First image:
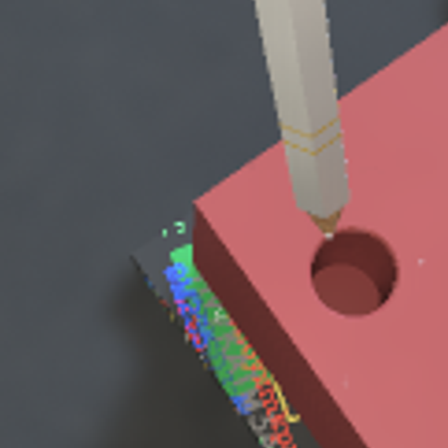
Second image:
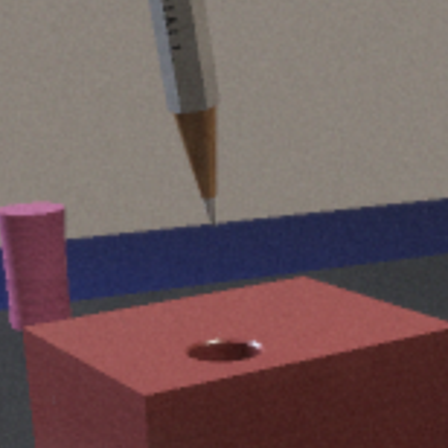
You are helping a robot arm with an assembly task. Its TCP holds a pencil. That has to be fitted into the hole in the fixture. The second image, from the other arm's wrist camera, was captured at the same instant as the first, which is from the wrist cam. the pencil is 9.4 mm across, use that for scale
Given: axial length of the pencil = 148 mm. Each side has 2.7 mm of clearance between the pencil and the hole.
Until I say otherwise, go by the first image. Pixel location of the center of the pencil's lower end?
(329, 236)

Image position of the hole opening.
(353, 272)

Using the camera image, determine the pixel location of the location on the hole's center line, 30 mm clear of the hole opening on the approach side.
(368, 235)

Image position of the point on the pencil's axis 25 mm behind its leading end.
(320, 181)

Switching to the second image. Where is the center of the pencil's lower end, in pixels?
(213, 225)

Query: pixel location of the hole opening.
(224, 350)

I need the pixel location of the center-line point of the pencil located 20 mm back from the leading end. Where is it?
(195, 116)

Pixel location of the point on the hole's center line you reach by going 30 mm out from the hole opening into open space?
(219, 197)

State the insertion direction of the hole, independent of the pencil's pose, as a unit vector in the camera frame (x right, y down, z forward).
[0.03, 0.91, 0.41]

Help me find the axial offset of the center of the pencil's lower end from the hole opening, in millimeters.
26.0

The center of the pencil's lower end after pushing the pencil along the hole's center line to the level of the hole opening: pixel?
(218, 358)

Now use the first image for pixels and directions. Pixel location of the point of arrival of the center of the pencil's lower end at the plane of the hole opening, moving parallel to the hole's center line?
(319, 268)

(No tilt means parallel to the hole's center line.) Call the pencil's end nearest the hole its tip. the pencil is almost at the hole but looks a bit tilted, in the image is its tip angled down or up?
its tip is angled down.

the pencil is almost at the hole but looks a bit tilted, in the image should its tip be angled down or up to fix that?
its tip should be angled up.

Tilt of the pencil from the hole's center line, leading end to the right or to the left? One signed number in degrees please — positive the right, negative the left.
7

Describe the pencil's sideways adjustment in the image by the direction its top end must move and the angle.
Right, 7°
